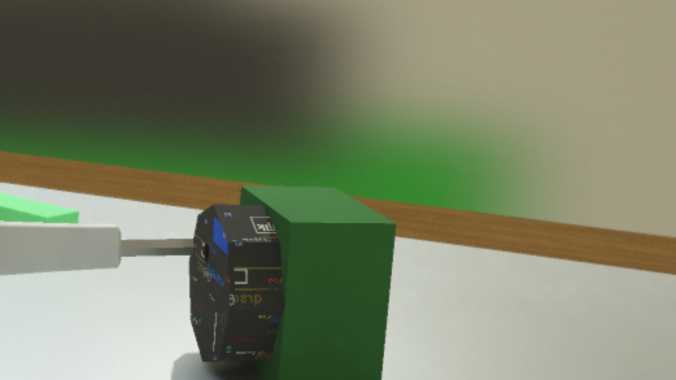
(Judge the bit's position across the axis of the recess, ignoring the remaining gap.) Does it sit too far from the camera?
No.
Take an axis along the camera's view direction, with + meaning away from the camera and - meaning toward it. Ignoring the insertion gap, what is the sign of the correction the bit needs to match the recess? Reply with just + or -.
+
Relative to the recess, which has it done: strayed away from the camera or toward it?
toward
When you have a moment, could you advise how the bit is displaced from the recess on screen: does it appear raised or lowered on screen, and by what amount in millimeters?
Raised, 2.4 mm
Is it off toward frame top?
Yes
